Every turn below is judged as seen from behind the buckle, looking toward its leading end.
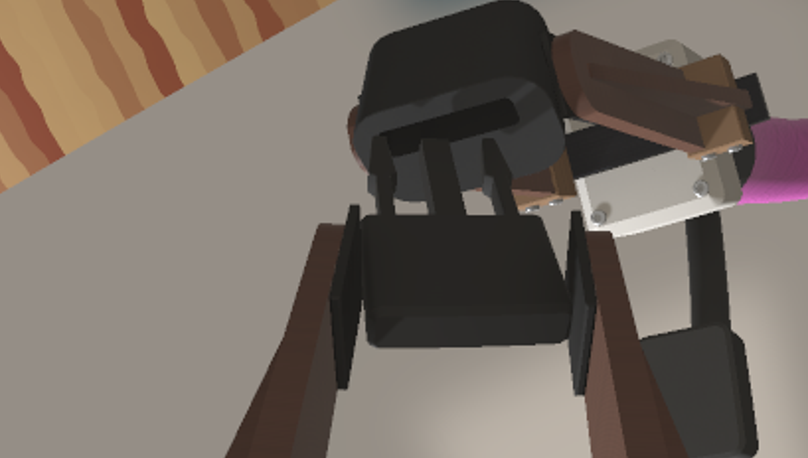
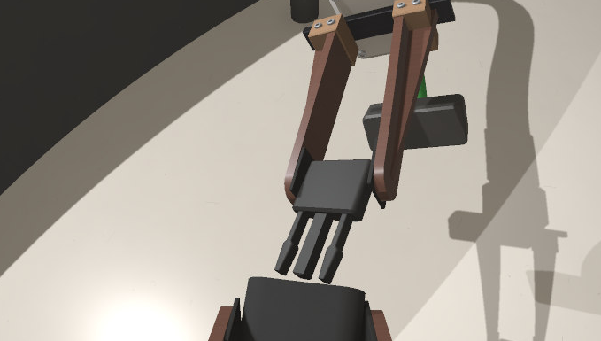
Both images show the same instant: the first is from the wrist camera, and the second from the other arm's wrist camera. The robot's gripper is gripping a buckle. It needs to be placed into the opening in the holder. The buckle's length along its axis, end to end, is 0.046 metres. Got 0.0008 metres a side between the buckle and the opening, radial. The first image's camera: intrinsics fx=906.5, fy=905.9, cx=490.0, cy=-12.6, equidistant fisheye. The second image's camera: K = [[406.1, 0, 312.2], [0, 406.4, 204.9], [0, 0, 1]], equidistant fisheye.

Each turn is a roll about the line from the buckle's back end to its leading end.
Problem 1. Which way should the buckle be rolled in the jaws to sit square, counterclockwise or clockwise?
counterclockwise
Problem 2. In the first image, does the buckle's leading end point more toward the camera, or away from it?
away
